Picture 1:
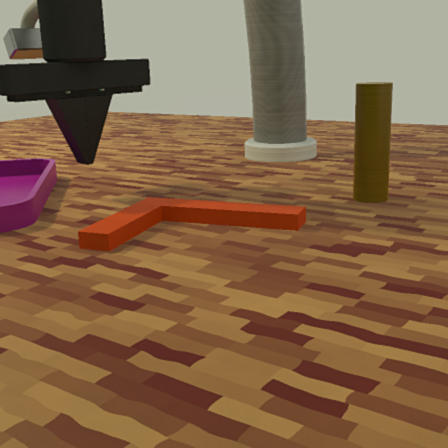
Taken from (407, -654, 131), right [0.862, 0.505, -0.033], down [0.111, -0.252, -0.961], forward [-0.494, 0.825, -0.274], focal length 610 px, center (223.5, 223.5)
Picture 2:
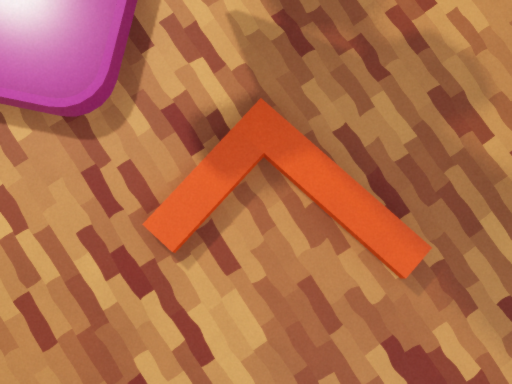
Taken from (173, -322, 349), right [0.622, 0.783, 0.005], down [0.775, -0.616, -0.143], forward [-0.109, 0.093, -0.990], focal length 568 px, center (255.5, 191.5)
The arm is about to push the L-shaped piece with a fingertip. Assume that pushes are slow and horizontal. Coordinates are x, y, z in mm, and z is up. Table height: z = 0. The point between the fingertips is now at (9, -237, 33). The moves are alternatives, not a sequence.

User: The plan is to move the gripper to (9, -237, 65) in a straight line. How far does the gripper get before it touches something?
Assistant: All the way

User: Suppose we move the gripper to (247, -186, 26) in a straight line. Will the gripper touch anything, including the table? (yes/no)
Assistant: yes

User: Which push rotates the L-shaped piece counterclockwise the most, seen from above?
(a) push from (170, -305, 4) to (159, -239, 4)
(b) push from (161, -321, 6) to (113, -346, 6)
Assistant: (a)

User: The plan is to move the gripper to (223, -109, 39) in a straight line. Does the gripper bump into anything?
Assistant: No.

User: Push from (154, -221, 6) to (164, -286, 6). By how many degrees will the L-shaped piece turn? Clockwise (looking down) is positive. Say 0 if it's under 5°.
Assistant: 30

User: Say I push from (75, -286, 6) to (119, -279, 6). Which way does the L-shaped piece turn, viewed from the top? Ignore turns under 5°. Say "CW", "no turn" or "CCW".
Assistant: no turn

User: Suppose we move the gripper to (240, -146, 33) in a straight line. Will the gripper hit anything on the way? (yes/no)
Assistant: yes

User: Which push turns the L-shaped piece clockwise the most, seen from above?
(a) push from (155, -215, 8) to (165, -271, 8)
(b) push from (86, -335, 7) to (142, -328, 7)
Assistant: (a)

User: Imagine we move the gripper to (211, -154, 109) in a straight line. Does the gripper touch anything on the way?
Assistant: No.

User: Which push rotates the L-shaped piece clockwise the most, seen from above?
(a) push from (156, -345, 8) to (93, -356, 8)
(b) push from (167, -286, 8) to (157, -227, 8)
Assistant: (a)
